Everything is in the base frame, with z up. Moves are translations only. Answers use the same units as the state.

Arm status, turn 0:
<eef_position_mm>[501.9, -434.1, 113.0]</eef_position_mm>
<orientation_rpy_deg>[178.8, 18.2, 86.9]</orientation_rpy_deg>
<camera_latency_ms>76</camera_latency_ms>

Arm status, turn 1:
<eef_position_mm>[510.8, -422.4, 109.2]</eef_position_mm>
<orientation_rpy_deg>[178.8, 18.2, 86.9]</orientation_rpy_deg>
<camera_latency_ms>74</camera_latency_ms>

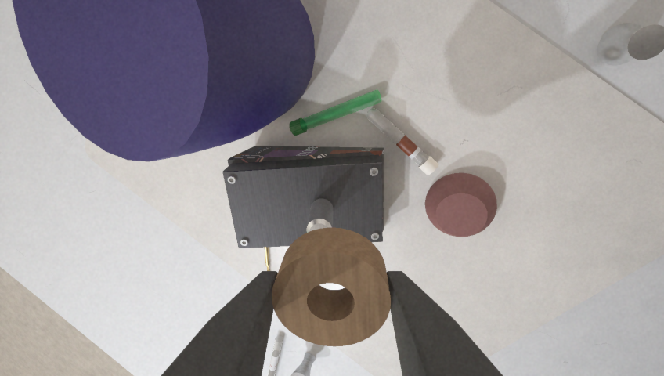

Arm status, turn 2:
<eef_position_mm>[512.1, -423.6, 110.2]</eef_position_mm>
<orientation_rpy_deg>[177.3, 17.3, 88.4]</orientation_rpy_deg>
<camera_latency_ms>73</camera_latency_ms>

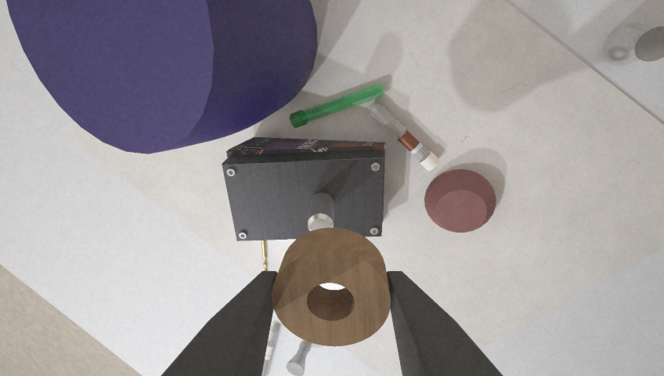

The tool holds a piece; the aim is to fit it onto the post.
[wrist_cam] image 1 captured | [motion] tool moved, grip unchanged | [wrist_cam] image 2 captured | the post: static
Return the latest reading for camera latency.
73 ms
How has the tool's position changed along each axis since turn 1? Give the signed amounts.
[1.3, -1.2, 1.0]
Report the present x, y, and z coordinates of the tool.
[512.1, -423.6, 110.2]
